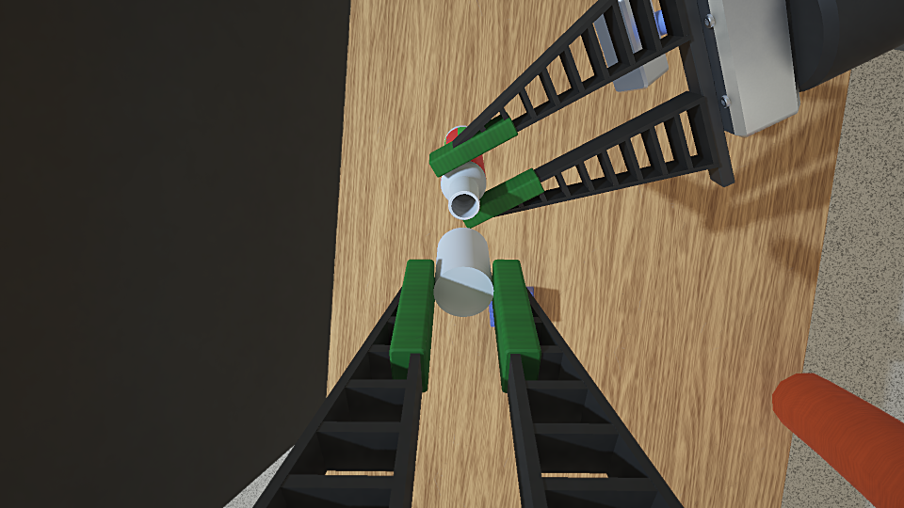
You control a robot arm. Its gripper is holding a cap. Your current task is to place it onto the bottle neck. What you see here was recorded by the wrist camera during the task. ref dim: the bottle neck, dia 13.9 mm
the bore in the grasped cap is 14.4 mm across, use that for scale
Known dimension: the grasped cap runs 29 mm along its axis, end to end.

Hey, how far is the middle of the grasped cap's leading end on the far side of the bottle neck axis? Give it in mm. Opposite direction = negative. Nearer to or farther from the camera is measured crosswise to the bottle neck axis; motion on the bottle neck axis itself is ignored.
3
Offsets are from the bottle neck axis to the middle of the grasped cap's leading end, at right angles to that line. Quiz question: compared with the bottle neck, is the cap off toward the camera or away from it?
Away from it
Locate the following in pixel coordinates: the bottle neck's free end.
(464, 205)
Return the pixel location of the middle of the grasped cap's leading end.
(462, 250)
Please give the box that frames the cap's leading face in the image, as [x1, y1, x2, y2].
[437, 227, 488, 271]
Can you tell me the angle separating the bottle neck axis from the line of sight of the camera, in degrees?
24.5 degrees
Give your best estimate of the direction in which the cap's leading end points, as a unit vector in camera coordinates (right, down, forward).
[0.01, -0.48, 0.88]
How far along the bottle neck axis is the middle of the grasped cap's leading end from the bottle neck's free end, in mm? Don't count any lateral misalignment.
34 mm
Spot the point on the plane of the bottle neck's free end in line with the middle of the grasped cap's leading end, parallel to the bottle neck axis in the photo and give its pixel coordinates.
(462, 211)
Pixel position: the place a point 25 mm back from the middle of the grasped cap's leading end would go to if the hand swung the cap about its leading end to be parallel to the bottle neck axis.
(463, 289)
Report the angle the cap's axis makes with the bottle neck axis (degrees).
2.4 degrees
